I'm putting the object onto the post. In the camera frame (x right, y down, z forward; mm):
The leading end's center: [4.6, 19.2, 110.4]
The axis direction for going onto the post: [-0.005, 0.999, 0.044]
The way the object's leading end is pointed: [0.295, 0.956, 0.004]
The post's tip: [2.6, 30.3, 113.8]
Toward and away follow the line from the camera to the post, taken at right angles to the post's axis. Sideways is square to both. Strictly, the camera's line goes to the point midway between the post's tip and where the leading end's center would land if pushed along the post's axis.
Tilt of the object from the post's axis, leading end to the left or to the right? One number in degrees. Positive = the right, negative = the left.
+18
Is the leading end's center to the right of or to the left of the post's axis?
Right
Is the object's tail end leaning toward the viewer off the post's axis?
No
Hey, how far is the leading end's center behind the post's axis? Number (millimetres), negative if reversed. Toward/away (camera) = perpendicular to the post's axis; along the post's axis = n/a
-2.8
